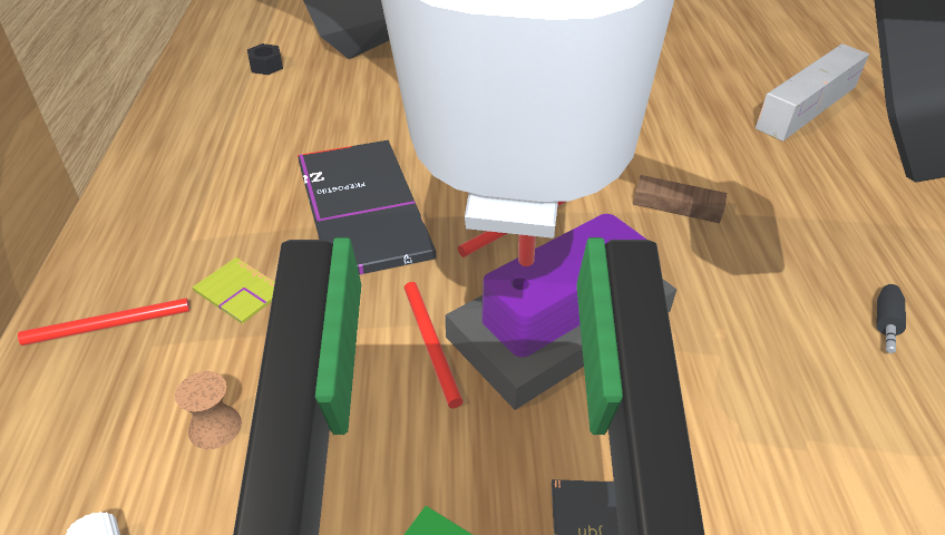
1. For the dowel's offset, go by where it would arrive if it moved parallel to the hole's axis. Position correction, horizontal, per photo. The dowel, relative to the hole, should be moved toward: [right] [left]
Left
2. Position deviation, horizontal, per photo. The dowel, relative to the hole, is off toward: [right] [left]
Right
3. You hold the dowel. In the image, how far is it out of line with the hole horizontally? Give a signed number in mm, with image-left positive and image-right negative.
-1.3 mm
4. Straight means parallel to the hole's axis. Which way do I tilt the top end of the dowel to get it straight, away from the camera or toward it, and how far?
Away from the camera, 21 degrees
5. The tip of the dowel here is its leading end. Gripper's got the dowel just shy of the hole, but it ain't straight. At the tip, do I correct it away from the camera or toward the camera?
Toward
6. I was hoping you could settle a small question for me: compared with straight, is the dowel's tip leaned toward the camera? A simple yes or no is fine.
No
